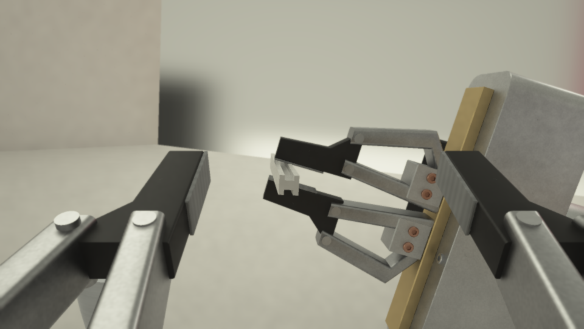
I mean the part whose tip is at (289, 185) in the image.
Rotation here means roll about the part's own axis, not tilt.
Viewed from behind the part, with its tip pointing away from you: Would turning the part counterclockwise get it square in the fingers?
Yes
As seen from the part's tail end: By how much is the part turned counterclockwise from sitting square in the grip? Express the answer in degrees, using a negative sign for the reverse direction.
-12.9
